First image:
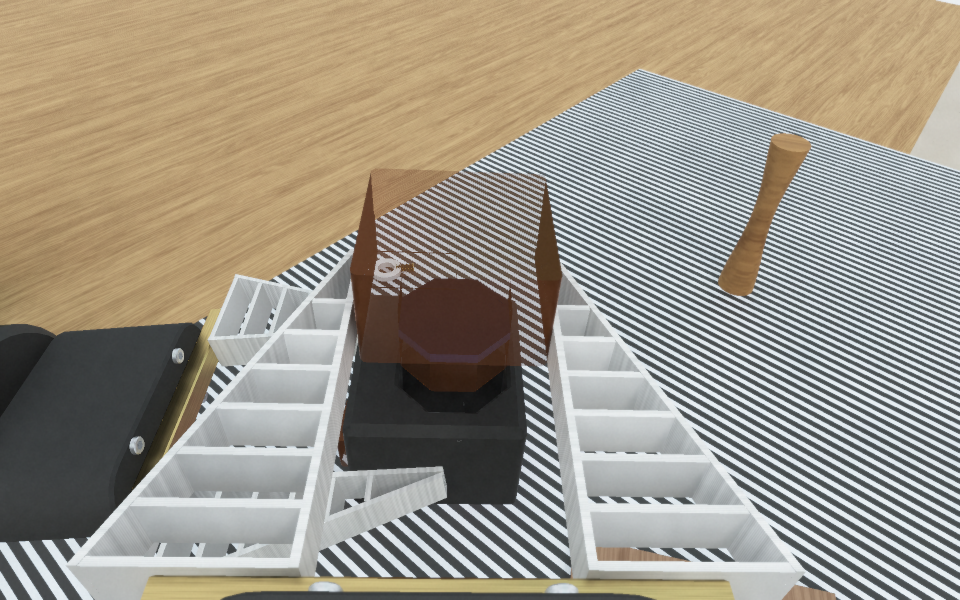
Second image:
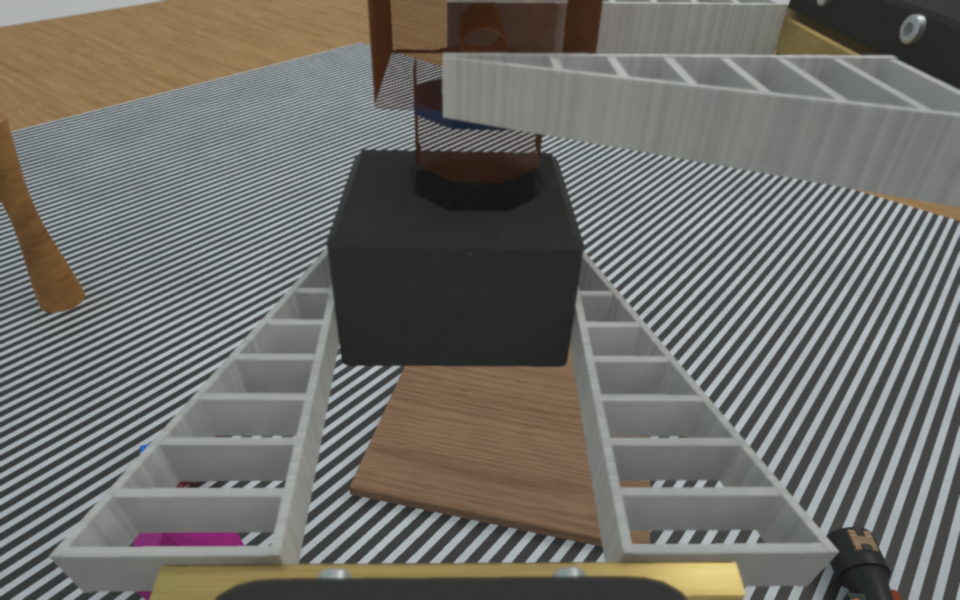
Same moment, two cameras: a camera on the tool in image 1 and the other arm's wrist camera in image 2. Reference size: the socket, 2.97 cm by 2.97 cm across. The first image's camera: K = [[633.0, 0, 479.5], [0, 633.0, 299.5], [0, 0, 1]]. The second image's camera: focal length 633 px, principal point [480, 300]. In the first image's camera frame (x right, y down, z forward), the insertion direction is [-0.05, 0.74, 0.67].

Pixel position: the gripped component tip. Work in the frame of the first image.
[453, 353]
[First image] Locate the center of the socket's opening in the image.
[453, 367]
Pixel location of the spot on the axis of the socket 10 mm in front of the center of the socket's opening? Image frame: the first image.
[454, 342]
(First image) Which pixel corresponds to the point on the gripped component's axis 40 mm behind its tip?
[457, 234]
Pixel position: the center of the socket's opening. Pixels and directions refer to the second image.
[476, 179]
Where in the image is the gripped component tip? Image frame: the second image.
[477, 157]
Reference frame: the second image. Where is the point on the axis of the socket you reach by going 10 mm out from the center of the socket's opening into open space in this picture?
[477, 139]
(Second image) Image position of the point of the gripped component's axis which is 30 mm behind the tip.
[481, 20]
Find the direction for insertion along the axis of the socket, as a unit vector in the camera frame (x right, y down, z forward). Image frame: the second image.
[-0.03, 0.81, 0.58]
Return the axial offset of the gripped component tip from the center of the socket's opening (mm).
5.6 mm
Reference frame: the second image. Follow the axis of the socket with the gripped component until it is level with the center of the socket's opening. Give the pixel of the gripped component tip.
[476, 179]
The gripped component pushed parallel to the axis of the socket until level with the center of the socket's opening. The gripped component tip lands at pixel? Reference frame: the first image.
[453, 367]
